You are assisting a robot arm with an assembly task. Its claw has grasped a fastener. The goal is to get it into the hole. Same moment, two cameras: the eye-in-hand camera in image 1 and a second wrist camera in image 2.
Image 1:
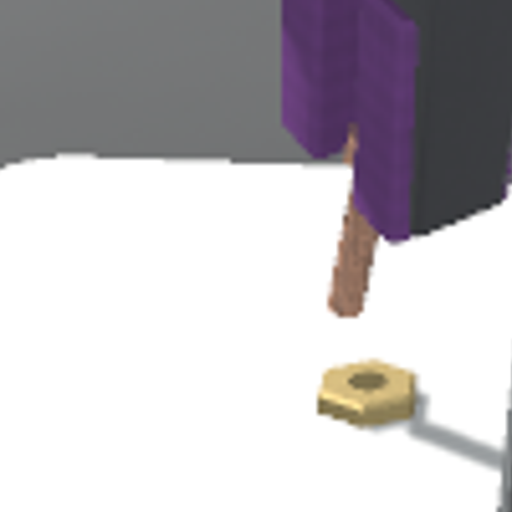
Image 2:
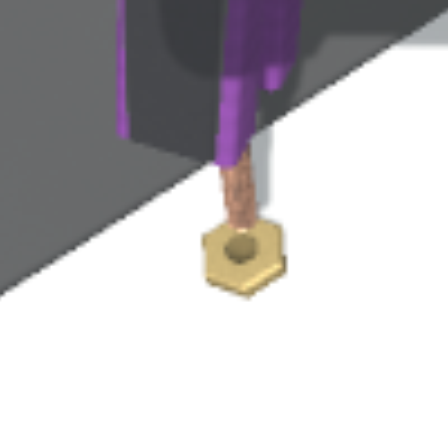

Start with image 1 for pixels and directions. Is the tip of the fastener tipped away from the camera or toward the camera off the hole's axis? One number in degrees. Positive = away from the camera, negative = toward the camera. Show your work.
If it were straight, the fastener would be seen about 64° from end-on
It's seen about 50° from end-on
Its upper end leans 64 - 50 = 14° toward the camera, so its tip points away from the camera
So: 14
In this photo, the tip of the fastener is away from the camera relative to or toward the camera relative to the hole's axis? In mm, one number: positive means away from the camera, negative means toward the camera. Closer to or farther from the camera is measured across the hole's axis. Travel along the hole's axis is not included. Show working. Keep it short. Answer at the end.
Image 1: tip at (344, 307), hole at (368, 381)
Image 2: tip at (242, 220), hole at (241, 248)
Let g be the gap along the axis, d the offset away from image 1's camera, and s the offset to the right in image 1
s ≈ -1.8 mm
In image 1 it looks 5.9 mm out along the axis: 0.88 g + 0.47 d = 5.9
In image 2 it looks 1.1 mm across the axis (right is positive): -0.94 d - 0.35 s = 1.1
Solving: g = 7.0 mm, d = -0.5 mm
So: -0.5
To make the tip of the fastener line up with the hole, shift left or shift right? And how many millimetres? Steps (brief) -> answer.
Tip at (344, 307), hole at (368, 381)
Gap along the axis ≈ 7.0 mm
Pushed straight in, it lands at (346, 384)
Its miss has a component of 22.0 px left
Scale that way ≈ 12.31 px/mm
Offset = 22.0 / 12.31 = 1.8 mm
So: Right, 1.8 mm
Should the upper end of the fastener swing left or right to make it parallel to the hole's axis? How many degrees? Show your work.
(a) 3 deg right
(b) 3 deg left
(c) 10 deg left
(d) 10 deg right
Tip at (344, 307)
10 mm back along its center line: (365, 209)
If it were straight, that would be at (342, 191)
The difference has a component of 22.1 px right
At about 12.95 px/mm, that's 22.1 / 12.95 = 1.7 mm
Its upper end leans asin(1.7 / 10) = 10° that way, so its tip points left
So: c
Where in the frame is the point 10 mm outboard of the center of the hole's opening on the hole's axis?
(366, 269)
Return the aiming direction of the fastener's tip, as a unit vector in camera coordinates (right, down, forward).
[-0.18, 0.82, 0.54]
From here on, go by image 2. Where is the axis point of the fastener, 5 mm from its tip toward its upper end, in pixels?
(237, 179)
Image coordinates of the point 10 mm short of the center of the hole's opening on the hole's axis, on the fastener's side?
(220, 195)
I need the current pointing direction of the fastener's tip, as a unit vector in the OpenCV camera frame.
[0.10, 0.82, 0.57]
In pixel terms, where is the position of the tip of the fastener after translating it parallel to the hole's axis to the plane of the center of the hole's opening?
(257, 257)
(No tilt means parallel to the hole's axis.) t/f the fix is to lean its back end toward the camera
true
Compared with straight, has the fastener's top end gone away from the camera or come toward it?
Away
